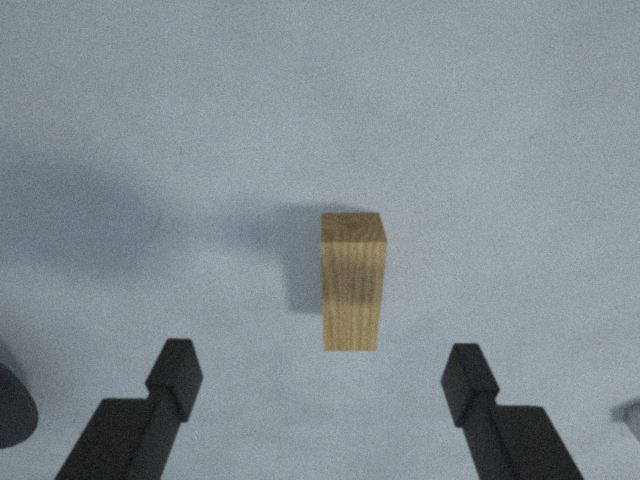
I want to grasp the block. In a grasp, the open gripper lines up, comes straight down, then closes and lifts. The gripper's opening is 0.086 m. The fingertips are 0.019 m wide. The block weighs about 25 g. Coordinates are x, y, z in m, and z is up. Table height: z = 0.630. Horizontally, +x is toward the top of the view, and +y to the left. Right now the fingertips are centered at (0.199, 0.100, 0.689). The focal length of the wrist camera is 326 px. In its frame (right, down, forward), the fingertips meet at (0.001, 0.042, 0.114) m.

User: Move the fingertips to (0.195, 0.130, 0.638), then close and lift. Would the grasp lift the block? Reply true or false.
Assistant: false

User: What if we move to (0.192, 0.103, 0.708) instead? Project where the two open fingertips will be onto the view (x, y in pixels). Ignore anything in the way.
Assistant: (172, 426) and (449, 431)
